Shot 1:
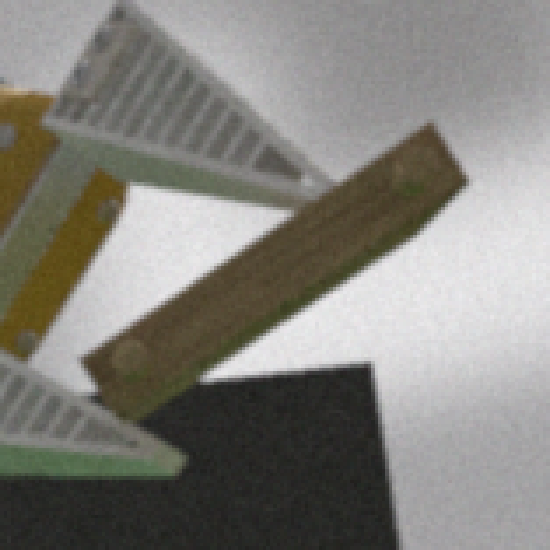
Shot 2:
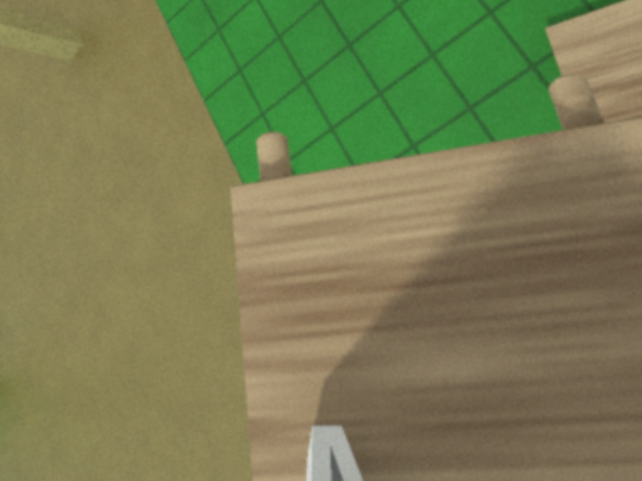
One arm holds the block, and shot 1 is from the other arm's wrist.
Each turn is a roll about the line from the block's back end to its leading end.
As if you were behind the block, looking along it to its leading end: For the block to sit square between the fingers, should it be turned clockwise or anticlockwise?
clockwise
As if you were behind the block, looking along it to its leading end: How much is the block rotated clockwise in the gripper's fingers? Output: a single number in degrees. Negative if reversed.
-25
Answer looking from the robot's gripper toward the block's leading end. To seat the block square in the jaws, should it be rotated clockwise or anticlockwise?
clockwise
